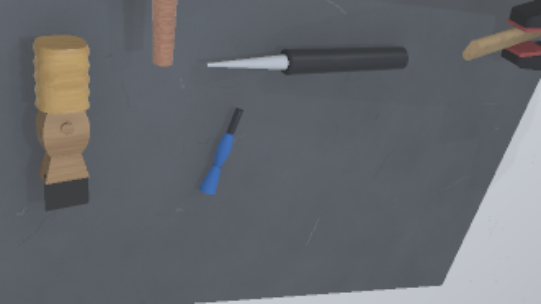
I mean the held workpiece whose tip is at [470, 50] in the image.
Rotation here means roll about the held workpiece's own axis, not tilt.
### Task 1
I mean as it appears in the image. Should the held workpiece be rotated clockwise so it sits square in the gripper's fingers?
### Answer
No
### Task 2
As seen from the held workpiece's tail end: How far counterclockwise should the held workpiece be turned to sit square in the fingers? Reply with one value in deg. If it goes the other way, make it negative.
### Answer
-29
